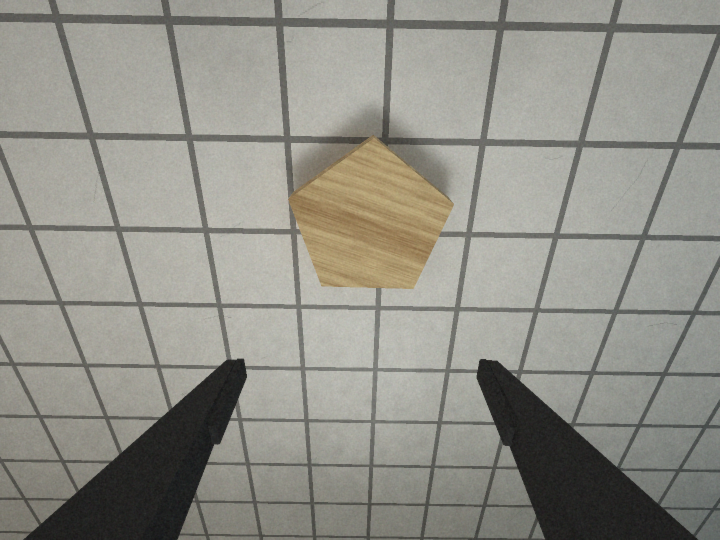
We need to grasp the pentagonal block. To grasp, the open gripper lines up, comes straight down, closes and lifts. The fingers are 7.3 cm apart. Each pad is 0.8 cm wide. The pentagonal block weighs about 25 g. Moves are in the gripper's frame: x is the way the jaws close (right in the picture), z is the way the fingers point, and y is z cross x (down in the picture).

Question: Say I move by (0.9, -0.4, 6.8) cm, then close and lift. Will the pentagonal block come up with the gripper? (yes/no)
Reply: yes

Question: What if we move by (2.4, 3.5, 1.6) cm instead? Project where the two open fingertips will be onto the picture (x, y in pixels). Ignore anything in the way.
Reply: (331, 407) and (515, 408)

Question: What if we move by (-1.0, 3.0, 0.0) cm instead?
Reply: (230, 432) and (437, 433)

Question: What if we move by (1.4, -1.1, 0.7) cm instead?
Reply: (289, 325) and (518, 326)
